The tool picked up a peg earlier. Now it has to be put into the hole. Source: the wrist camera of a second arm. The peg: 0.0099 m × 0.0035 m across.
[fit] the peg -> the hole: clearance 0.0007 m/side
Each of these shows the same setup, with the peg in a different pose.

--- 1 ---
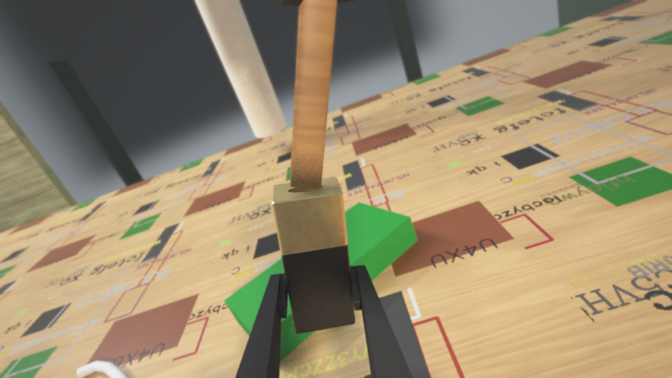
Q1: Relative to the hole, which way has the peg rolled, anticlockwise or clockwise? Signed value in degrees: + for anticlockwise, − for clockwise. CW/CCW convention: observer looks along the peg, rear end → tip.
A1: 8

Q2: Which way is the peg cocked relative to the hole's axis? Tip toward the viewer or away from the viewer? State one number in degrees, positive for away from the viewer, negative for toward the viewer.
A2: -1
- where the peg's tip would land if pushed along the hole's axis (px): x=306, y=189

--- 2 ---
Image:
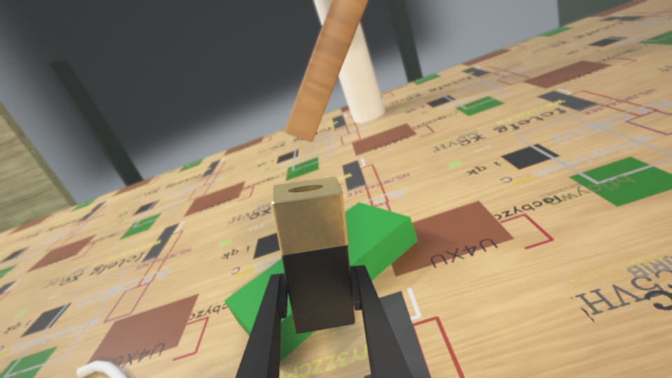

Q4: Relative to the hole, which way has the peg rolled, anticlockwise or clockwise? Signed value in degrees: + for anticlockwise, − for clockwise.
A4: 0
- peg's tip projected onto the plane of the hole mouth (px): x=303, y=174

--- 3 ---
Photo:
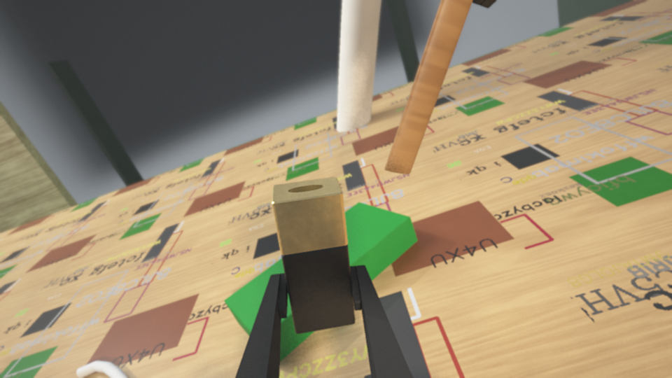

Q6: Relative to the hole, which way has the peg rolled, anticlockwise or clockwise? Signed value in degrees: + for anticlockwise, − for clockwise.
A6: 17

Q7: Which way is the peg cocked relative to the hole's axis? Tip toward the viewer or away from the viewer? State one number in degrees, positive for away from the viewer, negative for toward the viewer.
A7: -4
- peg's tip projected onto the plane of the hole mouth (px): x=397, y=177

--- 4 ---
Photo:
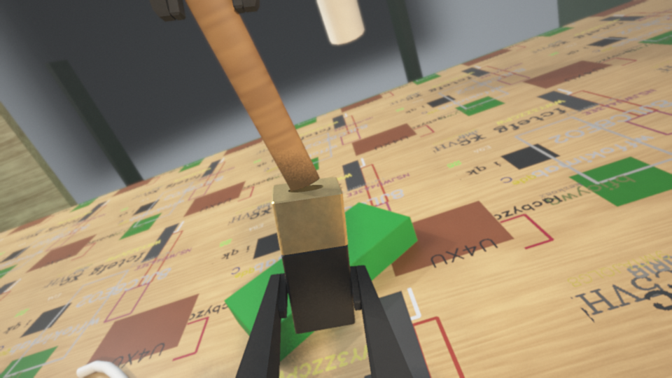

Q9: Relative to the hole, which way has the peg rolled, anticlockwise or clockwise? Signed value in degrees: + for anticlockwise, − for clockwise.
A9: -2

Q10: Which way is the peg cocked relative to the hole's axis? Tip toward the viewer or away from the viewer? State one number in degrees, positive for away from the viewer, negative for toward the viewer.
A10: 7
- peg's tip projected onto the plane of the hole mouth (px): x=306, y=189

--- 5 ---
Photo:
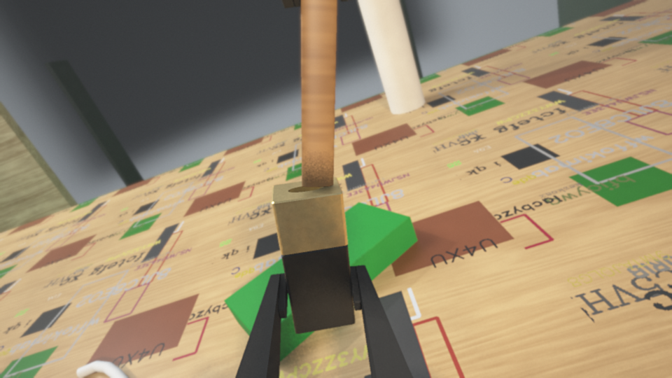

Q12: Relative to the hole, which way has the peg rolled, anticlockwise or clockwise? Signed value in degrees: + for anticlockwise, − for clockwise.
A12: 5

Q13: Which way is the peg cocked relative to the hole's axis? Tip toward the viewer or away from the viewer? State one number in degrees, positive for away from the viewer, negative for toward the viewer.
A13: -6
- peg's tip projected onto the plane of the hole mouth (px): x=318, y=188

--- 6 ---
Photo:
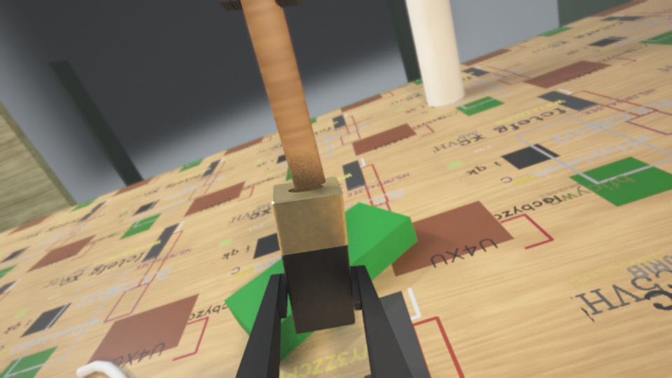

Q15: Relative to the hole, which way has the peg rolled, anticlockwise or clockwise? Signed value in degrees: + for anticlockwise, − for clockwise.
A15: -1

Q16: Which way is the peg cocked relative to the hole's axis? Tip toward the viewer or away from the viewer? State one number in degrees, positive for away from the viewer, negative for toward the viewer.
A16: 1
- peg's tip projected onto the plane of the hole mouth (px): x=310, y=187

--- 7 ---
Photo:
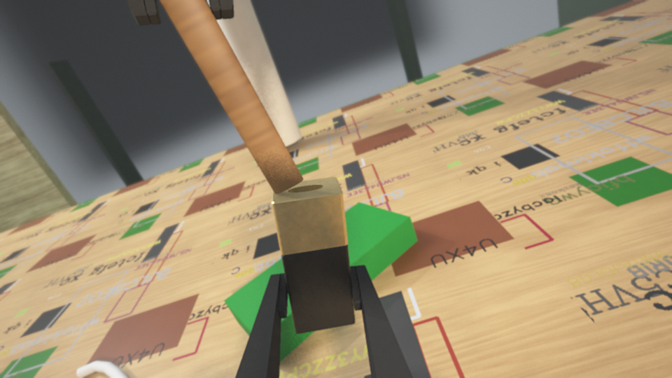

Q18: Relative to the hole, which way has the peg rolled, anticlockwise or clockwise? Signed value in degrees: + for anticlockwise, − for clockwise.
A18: 1
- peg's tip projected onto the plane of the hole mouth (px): x=290, y=191

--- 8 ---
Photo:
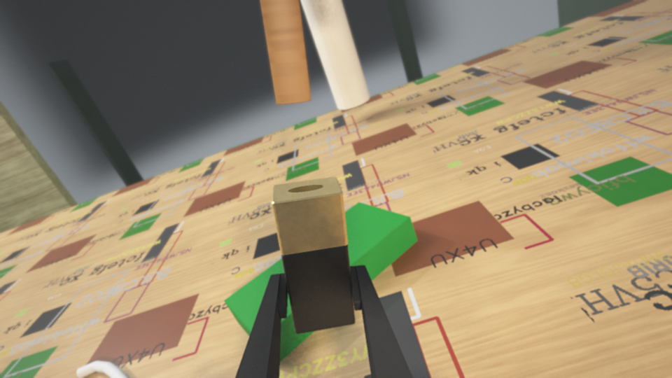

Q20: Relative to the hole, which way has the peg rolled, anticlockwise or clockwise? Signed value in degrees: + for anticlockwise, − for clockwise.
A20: 0

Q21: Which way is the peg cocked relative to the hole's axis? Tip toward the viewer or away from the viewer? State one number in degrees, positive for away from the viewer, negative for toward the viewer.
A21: 0
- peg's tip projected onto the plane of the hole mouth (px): x=306, y=188
